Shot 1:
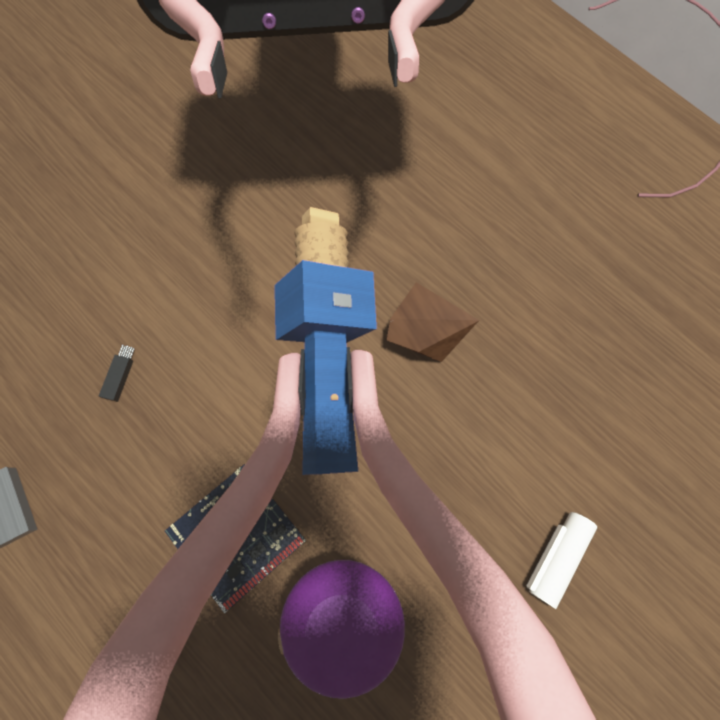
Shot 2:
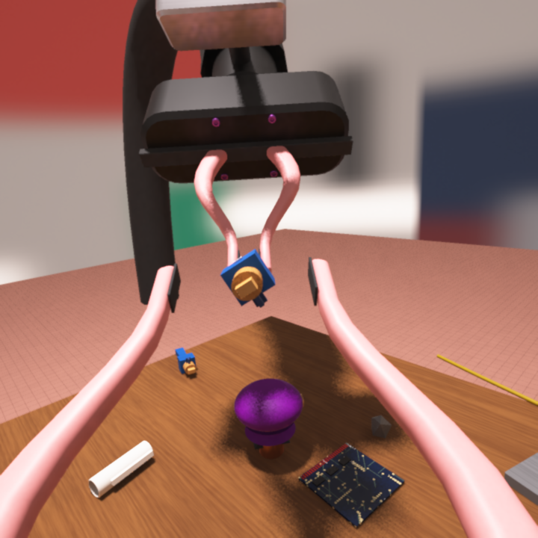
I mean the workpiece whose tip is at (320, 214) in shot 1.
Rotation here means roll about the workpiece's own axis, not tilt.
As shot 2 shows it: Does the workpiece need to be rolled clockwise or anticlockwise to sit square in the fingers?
Clockwise
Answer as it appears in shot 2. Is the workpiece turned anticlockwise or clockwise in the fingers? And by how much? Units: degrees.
Anticlockwise, 29°
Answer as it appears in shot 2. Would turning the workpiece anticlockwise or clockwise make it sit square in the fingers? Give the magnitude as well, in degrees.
Clockwise, 29°
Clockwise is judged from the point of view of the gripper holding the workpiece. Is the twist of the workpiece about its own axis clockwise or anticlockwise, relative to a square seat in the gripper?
Clockwise
